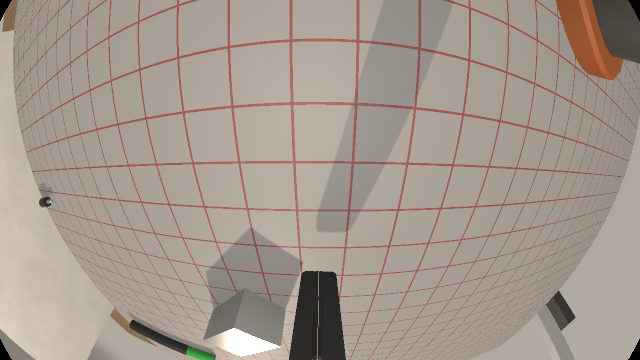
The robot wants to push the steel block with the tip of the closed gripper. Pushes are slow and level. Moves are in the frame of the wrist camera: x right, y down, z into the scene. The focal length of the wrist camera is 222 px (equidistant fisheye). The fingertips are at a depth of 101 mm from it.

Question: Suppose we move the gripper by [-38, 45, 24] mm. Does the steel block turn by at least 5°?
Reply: No

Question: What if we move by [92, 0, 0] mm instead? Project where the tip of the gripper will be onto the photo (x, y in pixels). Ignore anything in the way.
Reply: [476, 258]
